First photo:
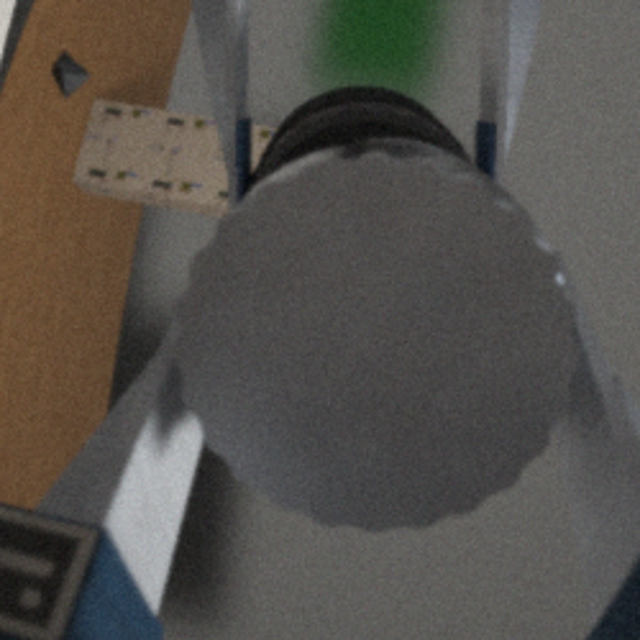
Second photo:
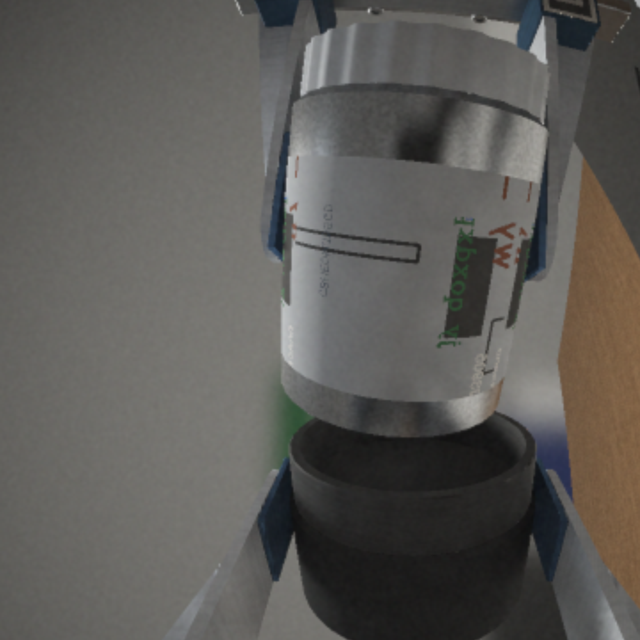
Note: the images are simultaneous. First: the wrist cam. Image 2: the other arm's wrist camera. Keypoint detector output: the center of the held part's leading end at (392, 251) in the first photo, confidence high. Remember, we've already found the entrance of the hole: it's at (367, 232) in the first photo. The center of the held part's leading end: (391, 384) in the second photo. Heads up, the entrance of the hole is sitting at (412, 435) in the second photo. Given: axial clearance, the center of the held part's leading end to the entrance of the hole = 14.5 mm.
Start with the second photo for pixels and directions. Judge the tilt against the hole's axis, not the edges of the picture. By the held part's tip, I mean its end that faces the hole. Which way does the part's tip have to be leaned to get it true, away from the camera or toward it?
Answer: Toward
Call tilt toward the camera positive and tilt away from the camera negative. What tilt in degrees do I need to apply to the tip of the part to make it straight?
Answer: +10°
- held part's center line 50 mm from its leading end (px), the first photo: (383, 302)
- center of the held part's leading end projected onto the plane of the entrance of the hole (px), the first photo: (388, 232)
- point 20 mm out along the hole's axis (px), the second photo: (412, 364)
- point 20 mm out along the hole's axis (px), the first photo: (370, 258)
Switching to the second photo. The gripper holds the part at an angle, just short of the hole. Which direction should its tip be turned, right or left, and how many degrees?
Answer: Right, 6 degrees
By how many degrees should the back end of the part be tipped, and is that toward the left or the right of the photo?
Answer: 6°, toward the left.
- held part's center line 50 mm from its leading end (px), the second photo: (412, 188)
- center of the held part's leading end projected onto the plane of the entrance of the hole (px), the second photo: (391, 435)
